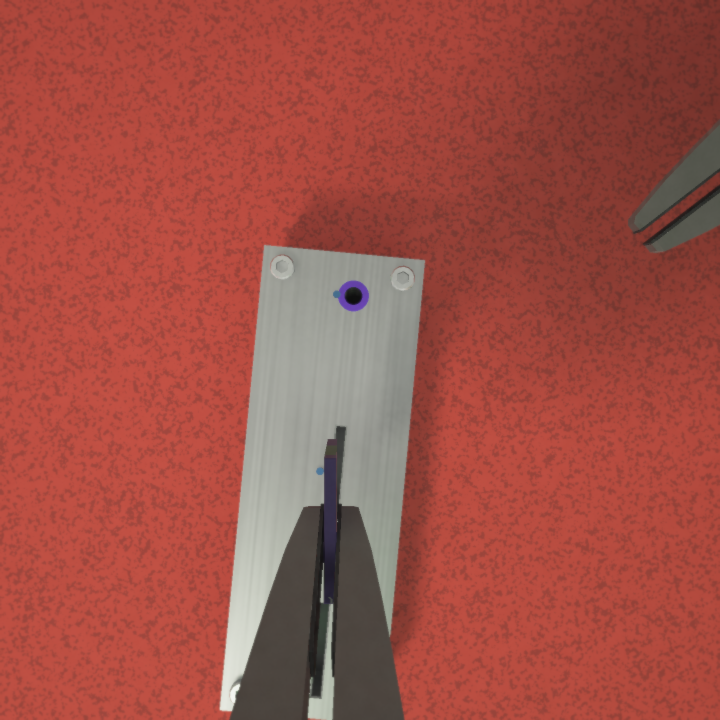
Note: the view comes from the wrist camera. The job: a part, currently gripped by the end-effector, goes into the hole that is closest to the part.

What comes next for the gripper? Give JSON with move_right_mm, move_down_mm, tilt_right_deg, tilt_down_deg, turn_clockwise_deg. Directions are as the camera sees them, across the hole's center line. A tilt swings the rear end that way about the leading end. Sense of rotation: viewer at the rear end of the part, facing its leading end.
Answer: {"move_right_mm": 0.0, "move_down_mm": 0.1, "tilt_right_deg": -2, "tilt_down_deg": 2, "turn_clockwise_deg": 5}
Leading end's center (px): [332, 493]
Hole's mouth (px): [336, 472]
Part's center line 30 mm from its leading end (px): [330, 527]
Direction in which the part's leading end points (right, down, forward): [-0.04, 0.04, 1.00]
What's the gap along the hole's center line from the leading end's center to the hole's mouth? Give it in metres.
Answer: Unclear from nearly end-on: roughly 0.0210 to 0.0380 m. A look from the side would help.
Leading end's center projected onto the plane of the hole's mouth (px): [336, 472]
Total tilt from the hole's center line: 3°
